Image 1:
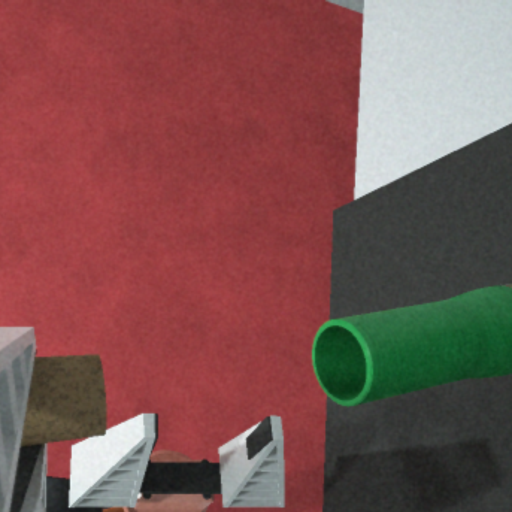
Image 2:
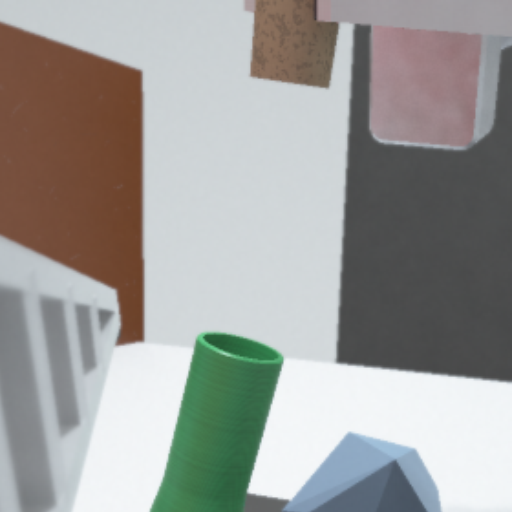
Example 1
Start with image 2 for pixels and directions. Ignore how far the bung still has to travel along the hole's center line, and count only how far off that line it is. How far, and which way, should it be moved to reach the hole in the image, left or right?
4 mm right

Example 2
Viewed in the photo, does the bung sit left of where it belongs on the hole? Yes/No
Yes

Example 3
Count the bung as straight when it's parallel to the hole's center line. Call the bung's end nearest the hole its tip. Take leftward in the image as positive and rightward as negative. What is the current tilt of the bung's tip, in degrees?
-8°

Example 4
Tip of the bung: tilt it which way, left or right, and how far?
8° to the left

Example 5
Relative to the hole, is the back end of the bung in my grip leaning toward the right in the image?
No

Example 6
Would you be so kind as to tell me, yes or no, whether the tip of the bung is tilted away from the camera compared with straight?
Yes

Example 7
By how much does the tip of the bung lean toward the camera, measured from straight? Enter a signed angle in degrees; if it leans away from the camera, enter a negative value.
-4°

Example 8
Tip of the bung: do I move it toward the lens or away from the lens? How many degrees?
Toward the lens, 4°

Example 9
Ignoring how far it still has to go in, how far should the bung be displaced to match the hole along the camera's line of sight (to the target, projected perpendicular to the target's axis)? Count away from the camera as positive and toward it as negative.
+1 mm
